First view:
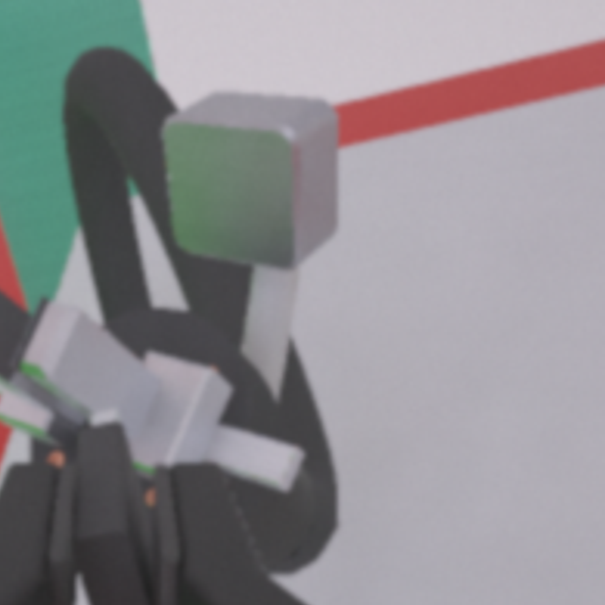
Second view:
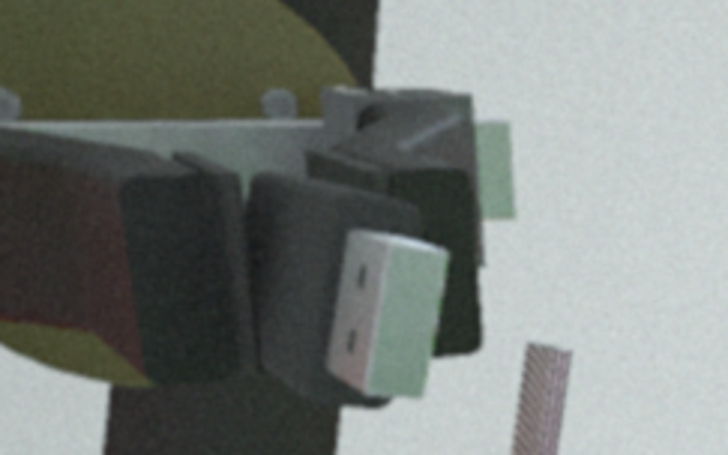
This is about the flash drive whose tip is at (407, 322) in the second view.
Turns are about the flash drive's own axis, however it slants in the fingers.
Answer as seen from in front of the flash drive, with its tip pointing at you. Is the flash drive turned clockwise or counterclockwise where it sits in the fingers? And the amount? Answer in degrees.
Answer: 14 degrees clockwise

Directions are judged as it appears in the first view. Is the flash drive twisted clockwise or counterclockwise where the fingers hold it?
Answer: counterclockwise

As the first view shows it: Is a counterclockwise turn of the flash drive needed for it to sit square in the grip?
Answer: no

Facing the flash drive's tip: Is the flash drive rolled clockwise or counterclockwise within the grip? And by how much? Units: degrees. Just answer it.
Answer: 14 degrees clockwise
